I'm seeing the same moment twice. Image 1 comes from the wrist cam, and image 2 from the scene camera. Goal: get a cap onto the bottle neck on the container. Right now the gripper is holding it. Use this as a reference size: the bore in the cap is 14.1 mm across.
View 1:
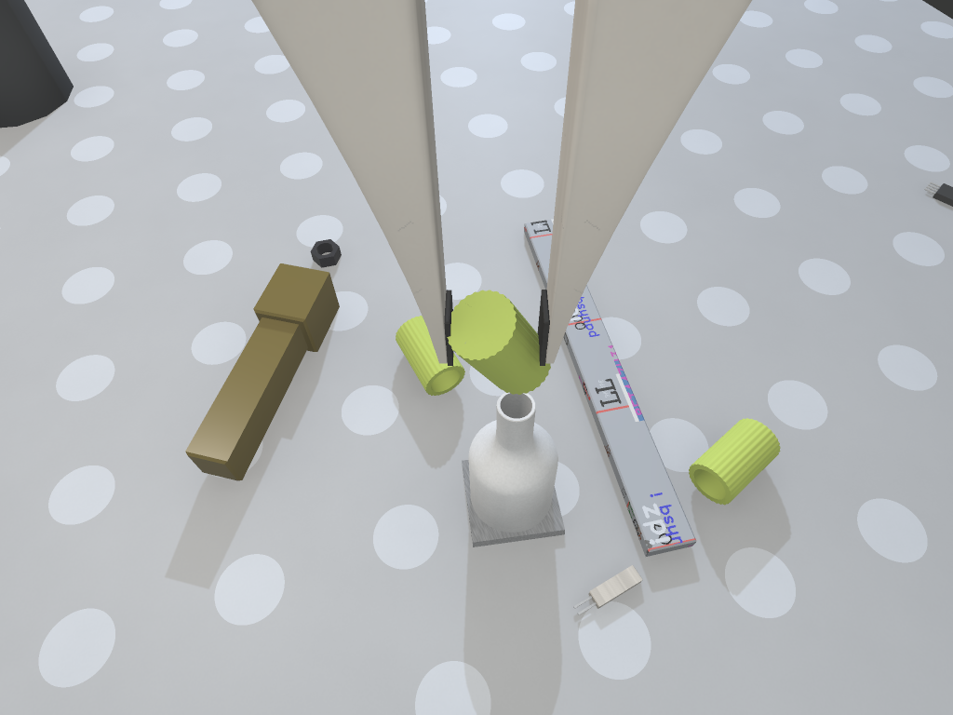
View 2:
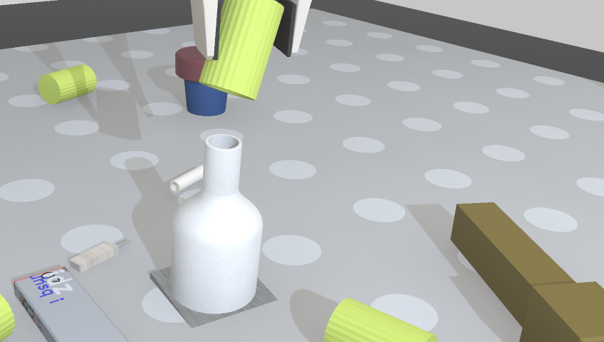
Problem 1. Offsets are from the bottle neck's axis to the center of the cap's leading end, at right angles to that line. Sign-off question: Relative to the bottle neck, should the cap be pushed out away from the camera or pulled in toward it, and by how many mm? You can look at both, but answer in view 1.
In toward the camera, 1.6 mm

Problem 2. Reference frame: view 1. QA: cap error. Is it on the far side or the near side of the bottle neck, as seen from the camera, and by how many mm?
Far side, 1.6 mm

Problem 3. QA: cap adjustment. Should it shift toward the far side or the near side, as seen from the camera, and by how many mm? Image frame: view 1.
Near side, 1.6 mm

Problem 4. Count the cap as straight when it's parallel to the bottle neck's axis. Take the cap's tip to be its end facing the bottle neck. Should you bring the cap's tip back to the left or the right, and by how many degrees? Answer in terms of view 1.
The left, 20.0°

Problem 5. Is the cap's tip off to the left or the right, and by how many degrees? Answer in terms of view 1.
The right, 20.0°

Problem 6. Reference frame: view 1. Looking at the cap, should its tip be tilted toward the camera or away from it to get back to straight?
toward

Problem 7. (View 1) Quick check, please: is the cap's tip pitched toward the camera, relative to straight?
No
